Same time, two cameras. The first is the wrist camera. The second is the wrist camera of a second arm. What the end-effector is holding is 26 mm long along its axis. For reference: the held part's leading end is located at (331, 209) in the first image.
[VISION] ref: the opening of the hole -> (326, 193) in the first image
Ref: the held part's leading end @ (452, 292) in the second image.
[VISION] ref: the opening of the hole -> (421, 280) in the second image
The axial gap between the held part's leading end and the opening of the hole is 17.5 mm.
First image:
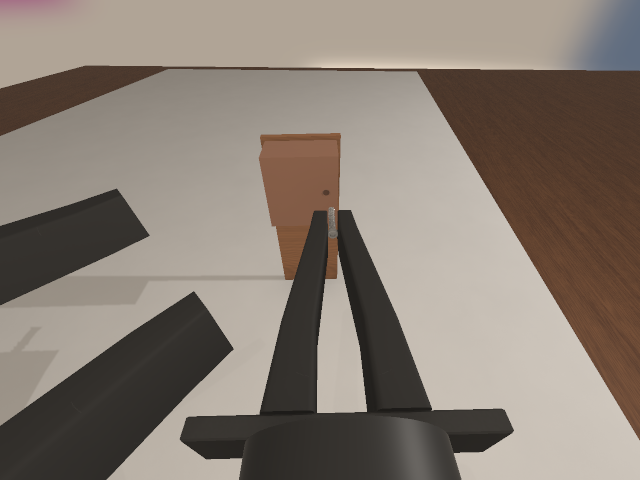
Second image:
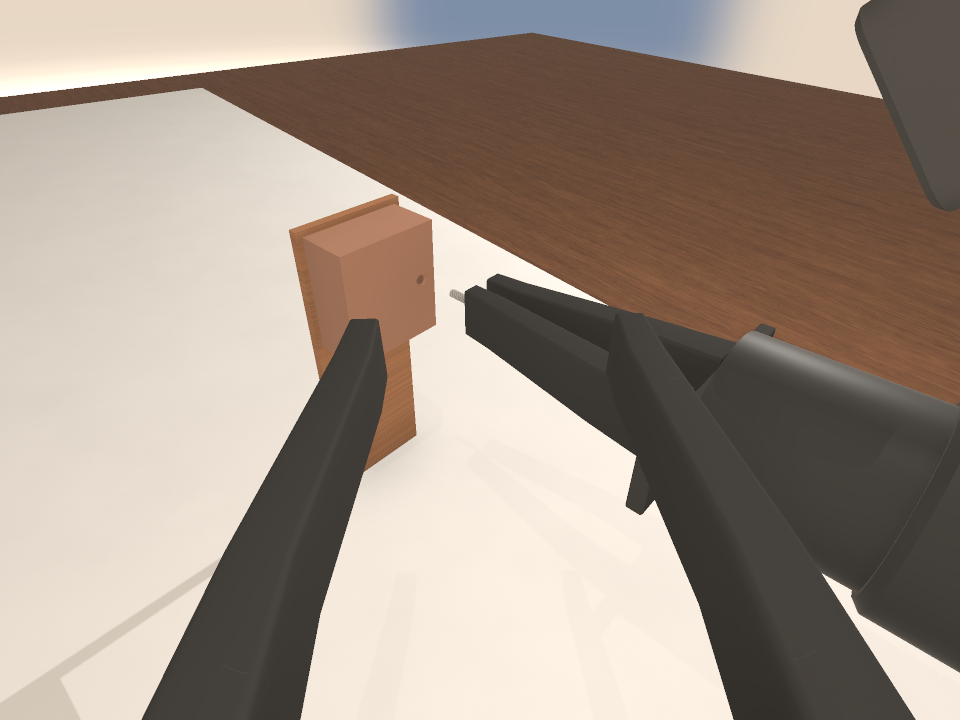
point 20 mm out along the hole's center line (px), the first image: (326, 210)
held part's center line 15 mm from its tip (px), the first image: (332, 223)
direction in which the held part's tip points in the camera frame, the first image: [-0.02, -0.67, 0.74]
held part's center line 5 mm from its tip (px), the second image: (459, 296)
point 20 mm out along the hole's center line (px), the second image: (451, 295)
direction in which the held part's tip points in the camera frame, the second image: [-0.74, -0.42, 0.52]
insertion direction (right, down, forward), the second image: [-0.74, -0.42, 0.52]
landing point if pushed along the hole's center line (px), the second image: (426, 279)
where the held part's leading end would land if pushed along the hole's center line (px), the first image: (330, 194)
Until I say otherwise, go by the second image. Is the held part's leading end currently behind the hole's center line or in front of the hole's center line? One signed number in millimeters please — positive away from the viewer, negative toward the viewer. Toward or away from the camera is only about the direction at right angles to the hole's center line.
+2.9
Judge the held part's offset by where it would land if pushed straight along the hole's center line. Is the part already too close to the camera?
No
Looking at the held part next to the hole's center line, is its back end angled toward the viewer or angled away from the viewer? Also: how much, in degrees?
0 degrees
